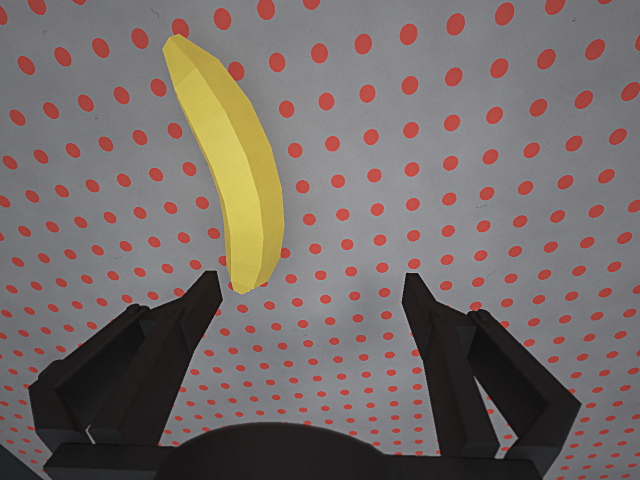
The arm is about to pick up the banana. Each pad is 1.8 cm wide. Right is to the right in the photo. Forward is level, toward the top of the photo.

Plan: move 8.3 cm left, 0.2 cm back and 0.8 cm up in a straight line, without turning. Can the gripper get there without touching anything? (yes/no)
yes
